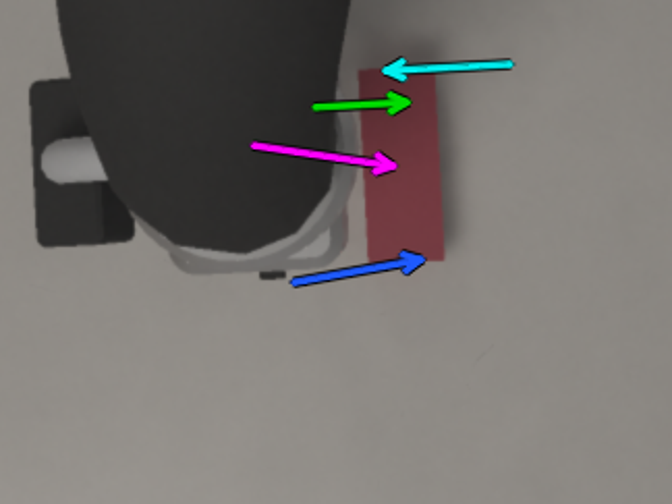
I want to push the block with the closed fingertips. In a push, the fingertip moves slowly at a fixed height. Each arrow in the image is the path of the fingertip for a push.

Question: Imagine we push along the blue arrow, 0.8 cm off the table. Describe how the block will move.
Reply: It slides, and turns counterclockwise by about 25° (seen from above).
